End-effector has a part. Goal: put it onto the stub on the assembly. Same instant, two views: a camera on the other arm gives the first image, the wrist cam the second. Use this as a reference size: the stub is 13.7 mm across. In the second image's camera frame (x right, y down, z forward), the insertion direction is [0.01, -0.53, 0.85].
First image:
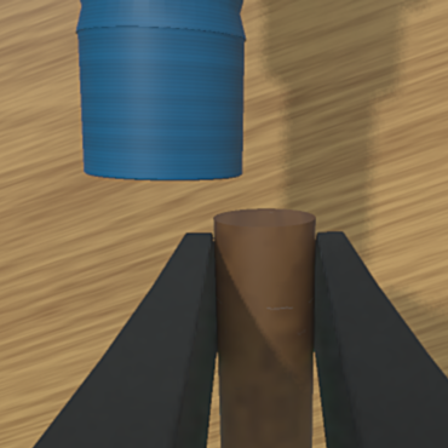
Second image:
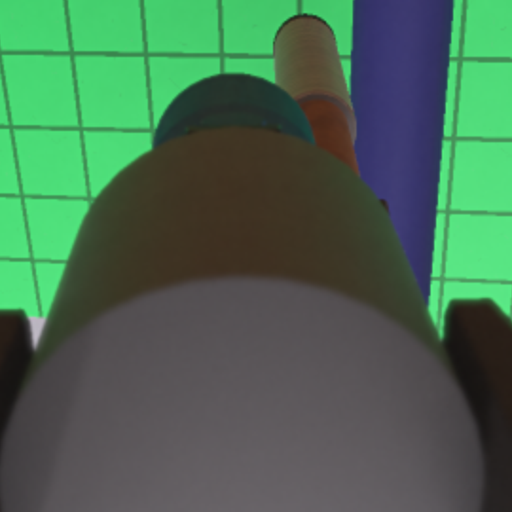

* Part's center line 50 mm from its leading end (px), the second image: (237, 287)
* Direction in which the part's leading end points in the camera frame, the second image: [-0.02, -0.50, 0.87]
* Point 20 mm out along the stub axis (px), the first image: (263, 58)
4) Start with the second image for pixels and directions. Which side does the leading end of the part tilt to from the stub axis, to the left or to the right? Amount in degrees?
Left, 2.0°
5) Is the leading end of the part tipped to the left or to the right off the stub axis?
Left
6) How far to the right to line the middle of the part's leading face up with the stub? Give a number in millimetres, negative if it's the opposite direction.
14.7
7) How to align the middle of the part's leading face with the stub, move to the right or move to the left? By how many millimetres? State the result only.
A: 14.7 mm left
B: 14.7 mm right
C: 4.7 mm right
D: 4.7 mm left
B
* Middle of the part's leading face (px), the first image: (164, 173)
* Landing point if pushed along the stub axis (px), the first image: (165, 198)
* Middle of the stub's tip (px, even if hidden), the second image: (333, 250)
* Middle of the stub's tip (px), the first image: (264, 217)
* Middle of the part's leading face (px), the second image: (234, 156)
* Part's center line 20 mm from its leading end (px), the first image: (162, 37)
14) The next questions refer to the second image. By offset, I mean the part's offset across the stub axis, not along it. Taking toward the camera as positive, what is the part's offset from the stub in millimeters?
17.6 mm
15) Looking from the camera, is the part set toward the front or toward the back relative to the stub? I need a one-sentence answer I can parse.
It is set toward the front.
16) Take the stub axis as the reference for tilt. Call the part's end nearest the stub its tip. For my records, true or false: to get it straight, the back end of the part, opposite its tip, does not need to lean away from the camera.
False
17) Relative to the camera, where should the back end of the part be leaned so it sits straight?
Away from the camera
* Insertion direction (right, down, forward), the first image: [0.01, 0.96, 0.29]
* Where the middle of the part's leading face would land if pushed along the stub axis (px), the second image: (234, 148)
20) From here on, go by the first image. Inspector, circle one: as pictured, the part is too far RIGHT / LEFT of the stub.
Left
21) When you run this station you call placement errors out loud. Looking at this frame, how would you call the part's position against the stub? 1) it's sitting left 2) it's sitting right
1
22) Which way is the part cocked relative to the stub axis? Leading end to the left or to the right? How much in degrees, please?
Left, 2.0°
